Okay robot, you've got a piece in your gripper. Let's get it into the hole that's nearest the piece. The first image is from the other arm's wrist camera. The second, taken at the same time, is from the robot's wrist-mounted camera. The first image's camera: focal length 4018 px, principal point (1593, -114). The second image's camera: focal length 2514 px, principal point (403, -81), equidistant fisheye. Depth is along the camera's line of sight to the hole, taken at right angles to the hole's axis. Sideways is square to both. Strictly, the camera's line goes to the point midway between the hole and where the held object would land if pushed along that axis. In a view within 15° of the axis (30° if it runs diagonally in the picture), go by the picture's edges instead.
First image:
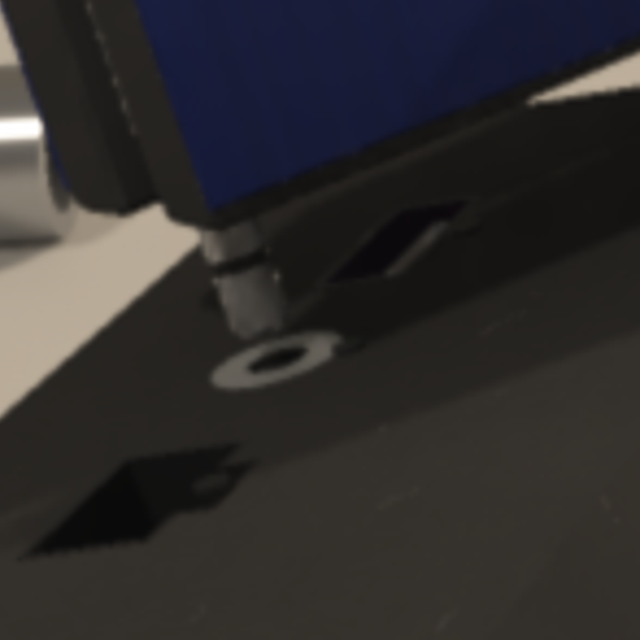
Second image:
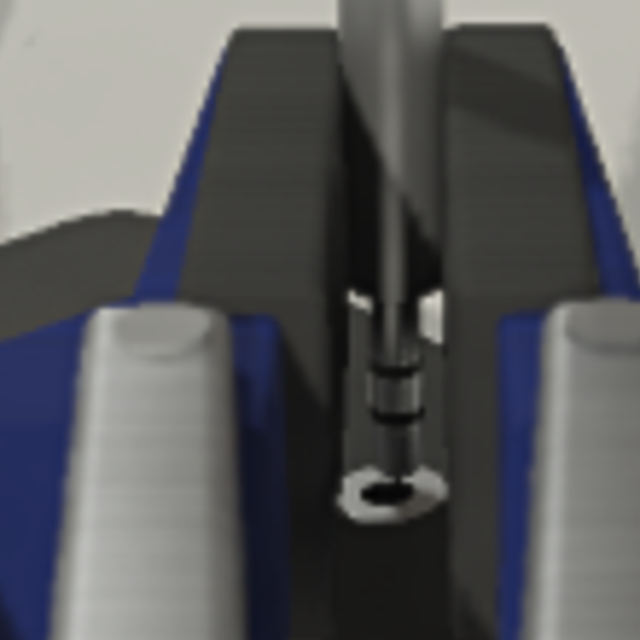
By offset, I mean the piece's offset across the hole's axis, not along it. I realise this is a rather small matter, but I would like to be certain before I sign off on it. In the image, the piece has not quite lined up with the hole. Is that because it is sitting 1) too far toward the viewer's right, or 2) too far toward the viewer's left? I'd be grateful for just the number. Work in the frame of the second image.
1

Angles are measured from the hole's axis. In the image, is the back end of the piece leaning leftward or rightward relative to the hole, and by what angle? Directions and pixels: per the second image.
Rightward, 4°

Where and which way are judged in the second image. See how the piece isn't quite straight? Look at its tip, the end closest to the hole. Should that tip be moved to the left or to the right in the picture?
Right
